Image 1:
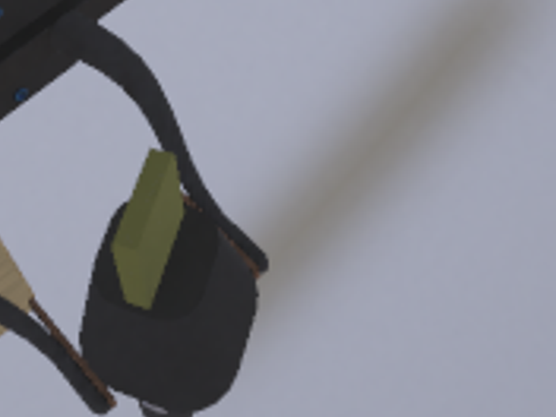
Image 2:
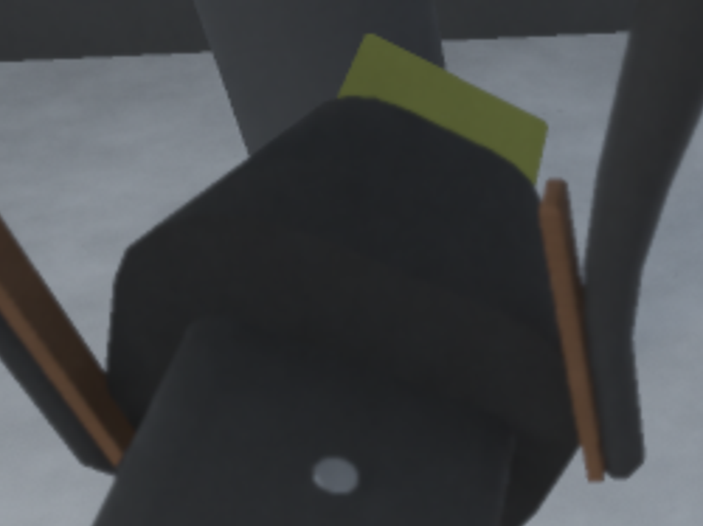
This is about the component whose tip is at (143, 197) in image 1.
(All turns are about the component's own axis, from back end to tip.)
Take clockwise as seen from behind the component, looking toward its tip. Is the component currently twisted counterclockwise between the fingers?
no

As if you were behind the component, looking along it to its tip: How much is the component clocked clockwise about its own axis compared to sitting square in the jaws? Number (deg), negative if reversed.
+29

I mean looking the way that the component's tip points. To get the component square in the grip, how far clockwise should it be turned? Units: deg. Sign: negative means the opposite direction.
-29

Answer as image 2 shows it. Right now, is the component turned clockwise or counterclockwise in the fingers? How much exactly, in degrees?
29° clockwise

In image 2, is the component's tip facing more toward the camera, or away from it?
away
